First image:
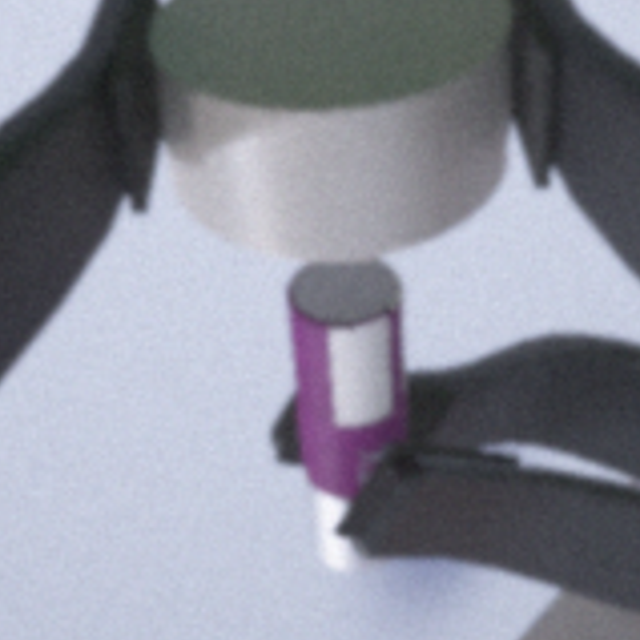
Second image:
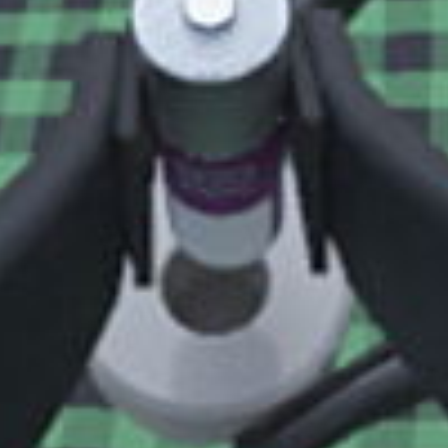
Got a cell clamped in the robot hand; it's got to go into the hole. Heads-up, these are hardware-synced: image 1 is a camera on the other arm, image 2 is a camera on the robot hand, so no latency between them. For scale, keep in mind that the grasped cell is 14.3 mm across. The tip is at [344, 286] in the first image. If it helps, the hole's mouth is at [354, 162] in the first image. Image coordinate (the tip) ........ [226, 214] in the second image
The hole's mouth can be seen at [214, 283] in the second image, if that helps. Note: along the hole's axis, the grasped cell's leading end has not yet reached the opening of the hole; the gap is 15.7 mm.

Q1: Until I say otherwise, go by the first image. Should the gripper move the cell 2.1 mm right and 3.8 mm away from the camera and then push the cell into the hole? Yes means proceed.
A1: Yes. It's already straight, so go ahead.
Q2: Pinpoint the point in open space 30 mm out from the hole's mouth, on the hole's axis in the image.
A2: [364, 348]
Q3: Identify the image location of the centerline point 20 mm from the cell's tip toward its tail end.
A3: [351, 399]
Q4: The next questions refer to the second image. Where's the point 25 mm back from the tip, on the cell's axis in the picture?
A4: [219, 128]
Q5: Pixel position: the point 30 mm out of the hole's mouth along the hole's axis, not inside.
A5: [205, 199]
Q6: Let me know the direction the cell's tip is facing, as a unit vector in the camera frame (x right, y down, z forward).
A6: [0.11, 0.55, 0.83]
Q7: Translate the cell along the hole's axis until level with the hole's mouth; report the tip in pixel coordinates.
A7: [230, 256]
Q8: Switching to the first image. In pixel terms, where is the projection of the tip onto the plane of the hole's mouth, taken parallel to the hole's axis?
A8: [337, 182]
